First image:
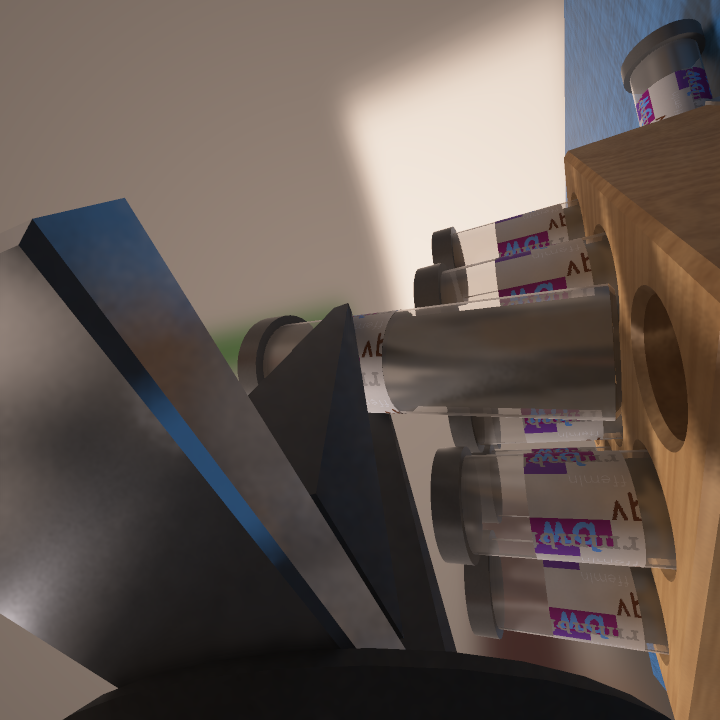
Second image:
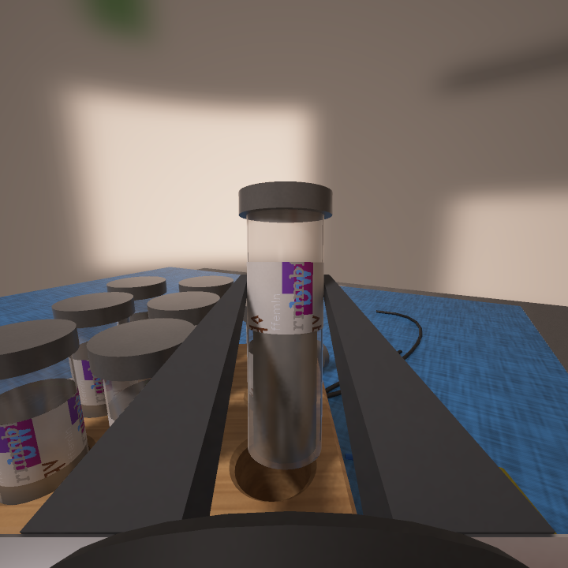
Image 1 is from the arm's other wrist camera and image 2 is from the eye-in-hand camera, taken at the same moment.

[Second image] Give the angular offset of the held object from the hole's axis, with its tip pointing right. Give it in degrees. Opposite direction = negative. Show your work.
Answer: Tip at (284, 446)
50 mm back along its center line: (285, 317)
If it were straight, that would be at (284, 322)
The difference has a component of 1.7 px right
At about 2.8 px/mm, that's 1.7 / 2.8 = 0.6 mm
Its back end leans asin(0.6 / 50) = 1° that way, so its tip points left
Final answer: -1
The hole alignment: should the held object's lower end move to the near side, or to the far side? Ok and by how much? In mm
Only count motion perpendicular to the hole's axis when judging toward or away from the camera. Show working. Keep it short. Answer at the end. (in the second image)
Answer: The second image: tip at (284, 446), hole at (273, 461)
The first image: tip at (616, 351), hole at (654, 367)
Let g be the gap along the axis, d the offset away from the second image's camera, and s the offset to the right in the second image
s ≈ 4.5 mm
In the second image it looks 4.7 mm out along the axis: 0.72 g + 0.69 d - 0.02 s = 4.7
In the first image it looks 5.5 mm out along the axis: 0.98 g + 0.18 d - 0.13 s = 5.5
Solving: g = 6.1 mm, d = 0.6 mm
Final answer: 0.6 mm to the near side
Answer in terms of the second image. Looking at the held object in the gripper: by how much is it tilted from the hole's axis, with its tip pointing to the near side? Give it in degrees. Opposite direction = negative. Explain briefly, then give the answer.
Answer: Tip at (284, 446)
50 mm back along its center line: (285, 317)
If it were straight, that would be at (284, 322)
The difference has a component of 7.3 px to the far side
At about 0.95 px/mm, that's 7.3 / 0.95 = 7.7 mm
Its back end leans asin(7.7 / 50) = 9° that way, so its tip points to the near side
Final answer: +9
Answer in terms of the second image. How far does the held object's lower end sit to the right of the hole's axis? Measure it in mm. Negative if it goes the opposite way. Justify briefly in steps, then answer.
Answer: Tip at (284, 446), hole at (273, 461)
Gap along the axis ≈ 6.1 mm
Pushed straight in, it lands at (284, 460)
Its miss has a component of 11.7 px right
Scale that way ≈ 2.6 px/mm
Offset = 11.7 / 2.6 = 4.5 mm
Final answer: +4.5
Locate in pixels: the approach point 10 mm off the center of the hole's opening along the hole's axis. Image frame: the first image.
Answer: (596, 373)
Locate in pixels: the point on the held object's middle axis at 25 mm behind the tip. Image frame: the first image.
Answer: (490, 357)
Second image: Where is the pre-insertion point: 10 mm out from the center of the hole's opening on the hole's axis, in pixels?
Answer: (272, 439)
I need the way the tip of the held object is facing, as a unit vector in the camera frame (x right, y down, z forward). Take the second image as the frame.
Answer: [0.00, 1.00, 0.07]
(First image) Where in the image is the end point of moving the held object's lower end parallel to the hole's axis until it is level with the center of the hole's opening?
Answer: (653, 347)
